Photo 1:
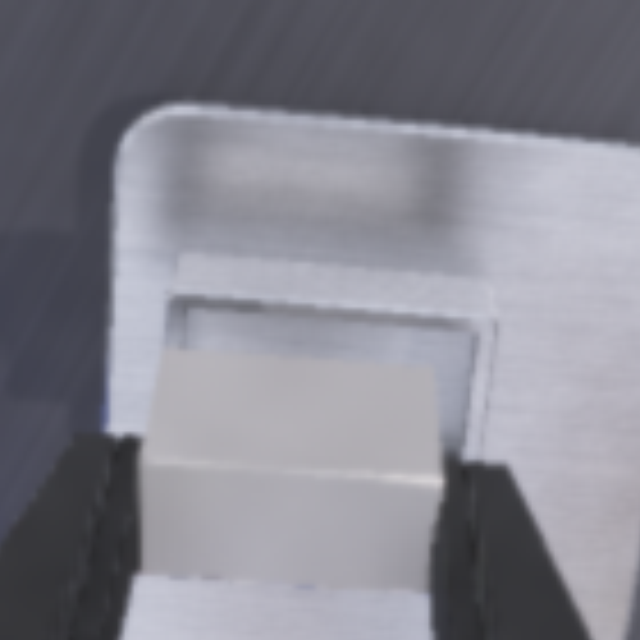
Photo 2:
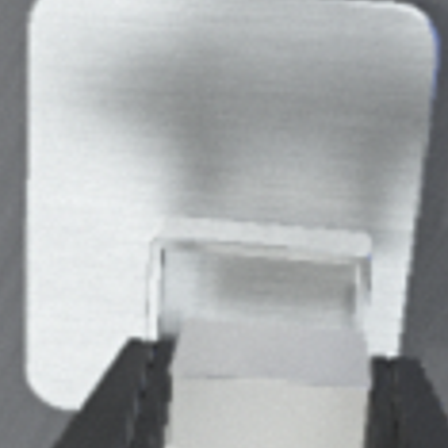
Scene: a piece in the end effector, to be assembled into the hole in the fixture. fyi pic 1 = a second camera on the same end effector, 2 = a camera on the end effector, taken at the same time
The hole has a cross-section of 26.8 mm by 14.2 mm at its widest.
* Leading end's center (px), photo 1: (294, 410)
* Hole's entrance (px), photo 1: (325, 392)
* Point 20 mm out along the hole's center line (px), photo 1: (321, 489)
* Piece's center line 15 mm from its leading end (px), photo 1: (289, 496)
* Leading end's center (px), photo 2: (272, 361)
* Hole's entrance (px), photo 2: (256, 306)
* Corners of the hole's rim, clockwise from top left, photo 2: (161, 248), (360, 265), (349, 362), (156, 346)
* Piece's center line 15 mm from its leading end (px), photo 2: (268, 405)
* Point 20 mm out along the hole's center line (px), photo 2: (250, 363)
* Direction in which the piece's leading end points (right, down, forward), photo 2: [0.07, -0.36, 0.93]
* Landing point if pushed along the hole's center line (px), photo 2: (275, 329)
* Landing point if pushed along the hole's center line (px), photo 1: (297, 358)
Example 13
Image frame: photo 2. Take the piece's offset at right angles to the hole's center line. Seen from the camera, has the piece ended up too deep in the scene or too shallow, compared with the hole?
Too deep
